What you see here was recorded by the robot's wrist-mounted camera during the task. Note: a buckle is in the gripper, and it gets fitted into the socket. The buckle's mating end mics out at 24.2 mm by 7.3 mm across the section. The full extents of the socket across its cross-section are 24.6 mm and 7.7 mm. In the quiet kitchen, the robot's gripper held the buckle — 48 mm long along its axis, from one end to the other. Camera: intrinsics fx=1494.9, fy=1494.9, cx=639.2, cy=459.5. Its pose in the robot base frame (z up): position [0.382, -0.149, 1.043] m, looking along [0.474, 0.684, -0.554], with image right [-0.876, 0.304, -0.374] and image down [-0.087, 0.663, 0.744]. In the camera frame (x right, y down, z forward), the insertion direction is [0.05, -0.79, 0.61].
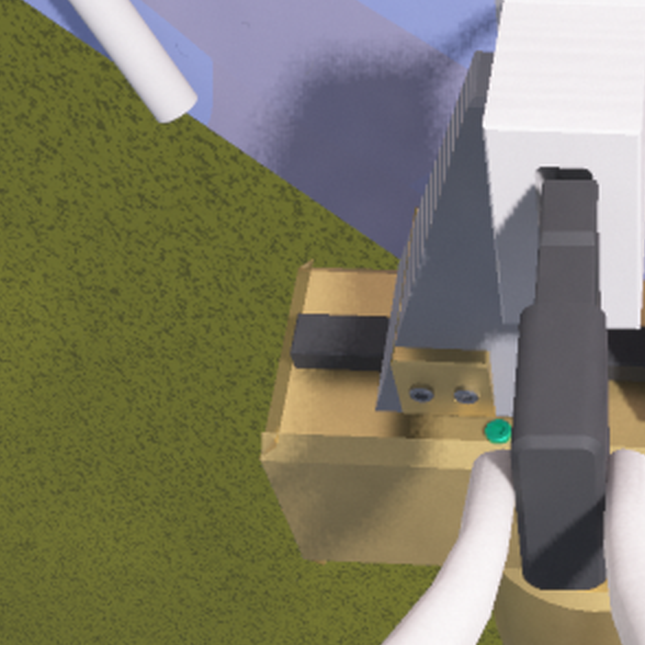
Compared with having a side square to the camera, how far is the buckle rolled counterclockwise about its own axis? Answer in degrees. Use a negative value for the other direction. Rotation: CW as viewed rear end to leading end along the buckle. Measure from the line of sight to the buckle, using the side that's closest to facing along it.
4

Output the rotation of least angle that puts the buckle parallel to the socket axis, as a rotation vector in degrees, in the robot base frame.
[-2, 3, -1]

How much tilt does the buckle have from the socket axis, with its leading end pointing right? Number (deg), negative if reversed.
-2

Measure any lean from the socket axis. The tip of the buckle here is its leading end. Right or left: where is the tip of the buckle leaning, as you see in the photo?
left

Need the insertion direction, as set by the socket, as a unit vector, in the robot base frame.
[0.32, -0.09, -0.94]

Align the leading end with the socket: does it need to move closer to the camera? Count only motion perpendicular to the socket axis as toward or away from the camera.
no

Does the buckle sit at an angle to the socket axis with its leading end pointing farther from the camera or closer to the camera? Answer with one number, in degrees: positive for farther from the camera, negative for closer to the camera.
3

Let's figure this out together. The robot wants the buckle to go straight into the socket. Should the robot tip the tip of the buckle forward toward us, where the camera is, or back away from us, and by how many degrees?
Forward toward us, 3 degrees.

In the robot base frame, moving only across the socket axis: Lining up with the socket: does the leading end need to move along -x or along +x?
+x

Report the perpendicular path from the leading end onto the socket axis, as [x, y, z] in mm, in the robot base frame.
[1.7, 1.4, 0.4]
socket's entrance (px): (566, 235)
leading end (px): (573, 243)
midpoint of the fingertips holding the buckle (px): (563, 463)
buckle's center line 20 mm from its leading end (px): (568, 349)
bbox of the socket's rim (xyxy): [533, 166, 596, 299]
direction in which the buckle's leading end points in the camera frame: [0.00, -0.76, 0.65]
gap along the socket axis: 0.34 cm
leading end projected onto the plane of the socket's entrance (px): (574, 226)
